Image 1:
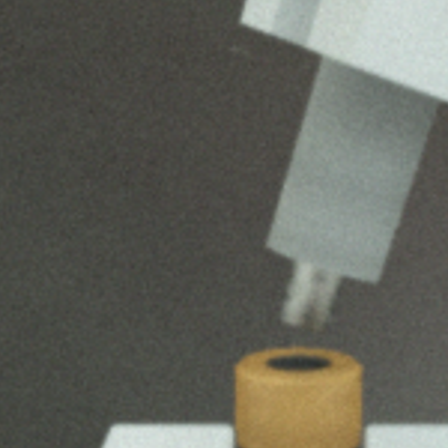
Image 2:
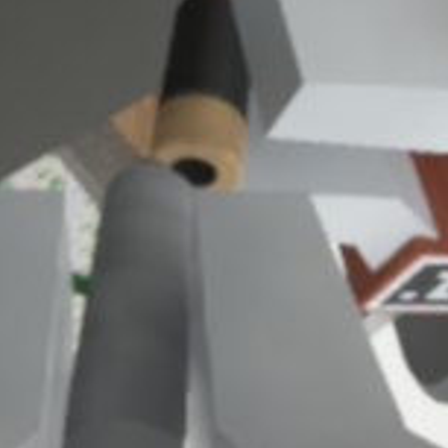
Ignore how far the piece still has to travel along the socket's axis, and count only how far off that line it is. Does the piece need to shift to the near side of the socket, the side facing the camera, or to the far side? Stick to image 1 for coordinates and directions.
near

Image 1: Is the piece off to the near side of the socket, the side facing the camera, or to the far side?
far

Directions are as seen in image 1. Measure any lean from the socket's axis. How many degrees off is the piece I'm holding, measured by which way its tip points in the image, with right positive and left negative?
-17°

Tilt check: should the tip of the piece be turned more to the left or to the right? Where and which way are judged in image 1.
right

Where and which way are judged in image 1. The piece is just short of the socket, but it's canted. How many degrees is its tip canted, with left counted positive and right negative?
+17°
